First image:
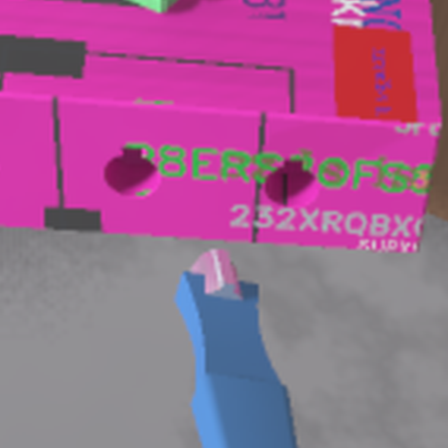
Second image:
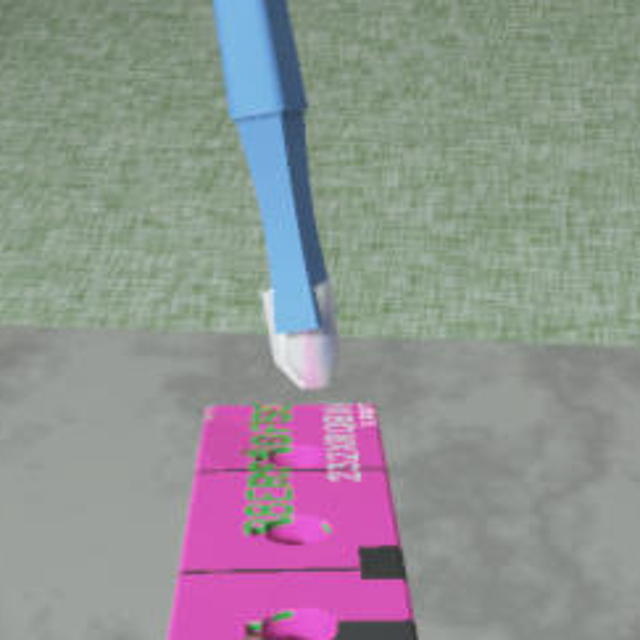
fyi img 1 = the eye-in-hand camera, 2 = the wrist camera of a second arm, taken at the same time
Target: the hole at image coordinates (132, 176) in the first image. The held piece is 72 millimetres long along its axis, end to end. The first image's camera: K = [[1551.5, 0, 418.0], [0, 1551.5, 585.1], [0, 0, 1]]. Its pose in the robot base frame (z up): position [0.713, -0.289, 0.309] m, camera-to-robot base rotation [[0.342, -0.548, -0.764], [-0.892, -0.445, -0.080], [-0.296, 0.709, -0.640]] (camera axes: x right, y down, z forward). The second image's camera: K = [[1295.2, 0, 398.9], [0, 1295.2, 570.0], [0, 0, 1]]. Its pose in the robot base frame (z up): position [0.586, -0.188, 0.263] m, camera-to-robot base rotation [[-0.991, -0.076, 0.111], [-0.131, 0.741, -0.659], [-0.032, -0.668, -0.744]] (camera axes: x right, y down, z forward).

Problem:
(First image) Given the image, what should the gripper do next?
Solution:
Tilt the held piece's rear end 8 degrees to the left and 10 degrees away from the viewer, pivoting on its tip. Roll it 14 degrees anticlockwise, as seen from its rear end. Move the held piece 8.0 mm to the left and 1.8 mm toward the viewer. Then push it straight in.
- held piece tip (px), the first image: (209, 261)
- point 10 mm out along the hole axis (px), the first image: (127, 245)
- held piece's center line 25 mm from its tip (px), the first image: (245, 425)
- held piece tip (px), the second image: (318, 385)
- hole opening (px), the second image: (296, 529)
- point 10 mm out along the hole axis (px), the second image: (294, 410)
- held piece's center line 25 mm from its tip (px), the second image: (261, 63)
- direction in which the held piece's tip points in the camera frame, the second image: [0.15, 0.93, 0.32]
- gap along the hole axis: 9.3 mm
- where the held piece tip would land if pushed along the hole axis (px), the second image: (319, 490)
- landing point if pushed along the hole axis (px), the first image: (211, 197)

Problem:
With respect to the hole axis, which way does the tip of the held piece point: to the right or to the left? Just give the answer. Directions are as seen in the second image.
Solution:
right

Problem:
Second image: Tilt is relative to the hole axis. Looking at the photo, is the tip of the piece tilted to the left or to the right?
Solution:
To the right.
